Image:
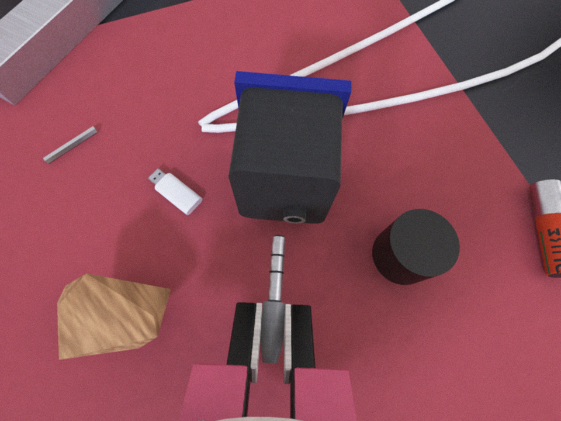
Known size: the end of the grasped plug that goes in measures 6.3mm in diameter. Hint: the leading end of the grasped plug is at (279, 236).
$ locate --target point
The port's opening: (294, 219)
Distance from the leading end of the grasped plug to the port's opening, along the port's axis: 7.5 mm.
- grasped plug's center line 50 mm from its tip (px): (270, 352)
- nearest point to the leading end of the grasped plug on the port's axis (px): (293, 235)
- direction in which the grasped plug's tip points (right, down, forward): [0.07, -0.94, 0.34]
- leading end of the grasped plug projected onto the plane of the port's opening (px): (280, 220)
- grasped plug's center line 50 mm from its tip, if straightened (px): (268, 352)
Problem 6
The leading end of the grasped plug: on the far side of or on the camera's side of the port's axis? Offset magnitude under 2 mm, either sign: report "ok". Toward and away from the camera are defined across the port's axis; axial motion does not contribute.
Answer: far side
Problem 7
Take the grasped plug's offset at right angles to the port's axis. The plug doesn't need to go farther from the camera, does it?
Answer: No, it doesn't.
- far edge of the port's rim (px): (294, 222)
